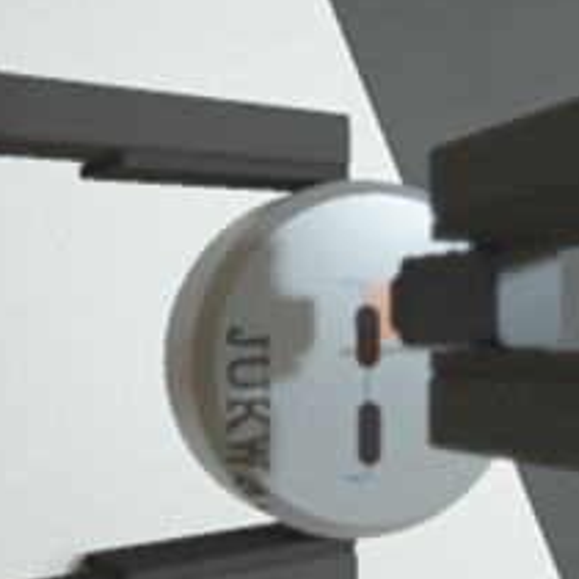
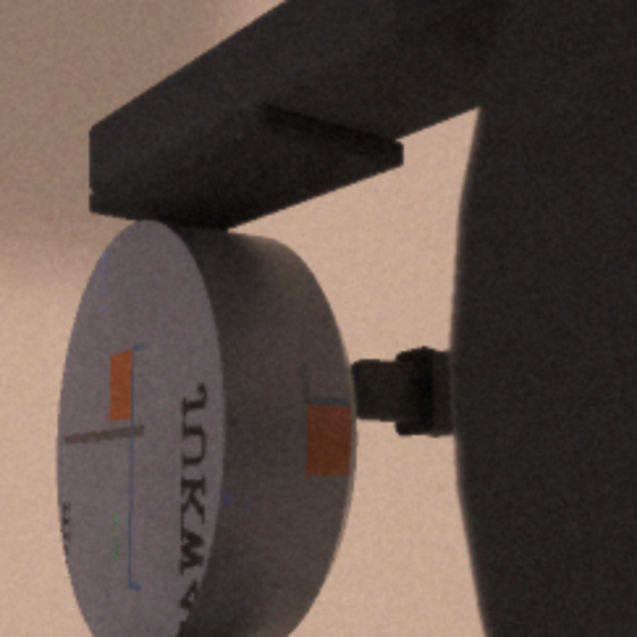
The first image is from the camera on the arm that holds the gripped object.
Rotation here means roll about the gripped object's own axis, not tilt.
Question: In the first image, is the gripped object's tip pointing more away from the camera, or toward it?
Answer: away
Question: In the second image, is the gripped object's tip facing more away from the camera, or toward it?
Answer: toward
